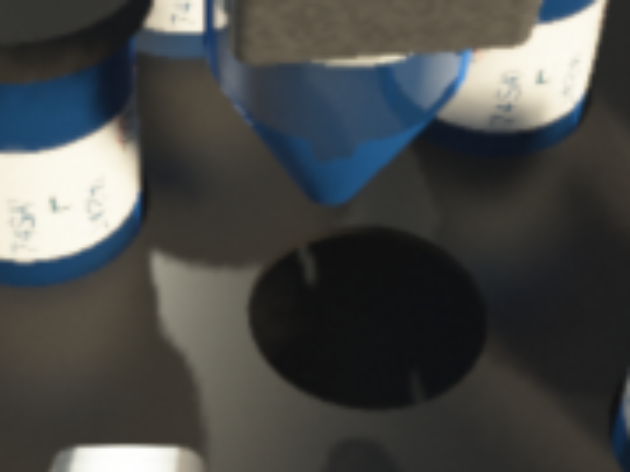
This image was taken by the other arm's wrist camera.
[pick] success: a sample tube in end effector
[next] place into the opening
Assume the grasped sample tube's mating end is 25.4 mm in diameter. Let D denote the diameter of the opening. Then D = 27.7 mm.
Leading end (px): [328, 180]
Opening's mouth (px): [368, 313]
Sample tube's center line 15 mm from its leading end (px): [334, 89]
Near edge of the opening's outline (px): [359, 409]
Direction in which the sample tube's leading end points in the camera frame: [-0.02, 0.53, 0.85]
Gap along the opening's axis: 21.5 mm
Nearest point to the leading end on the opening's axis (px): [384, 183]
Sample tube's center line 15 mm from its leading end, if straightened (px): [337, 74]
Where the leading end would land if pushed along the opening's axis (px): [316, 311]
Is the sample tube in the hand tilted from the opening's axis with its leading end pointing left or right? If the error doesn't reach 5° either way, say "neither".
neither
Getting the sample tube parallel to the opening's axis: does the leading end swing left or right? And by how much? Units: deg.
Left, 0.4°
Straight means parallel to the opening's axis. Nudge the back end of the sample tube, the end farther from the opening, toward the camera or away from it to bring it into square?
Away from it
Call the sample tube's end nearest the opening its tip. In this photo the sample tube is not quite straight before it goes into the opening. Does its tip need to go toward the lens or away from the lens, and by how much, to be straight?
Toward the lens, 7.7°
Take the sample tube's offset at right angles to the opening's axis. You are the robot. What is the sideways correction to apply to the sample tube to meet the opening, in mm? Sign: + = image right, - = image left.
+5.9 mm
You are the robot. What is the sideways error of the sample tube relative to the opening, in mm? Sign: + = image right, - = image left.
-5.9 mm
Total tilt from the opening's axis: 7.7°
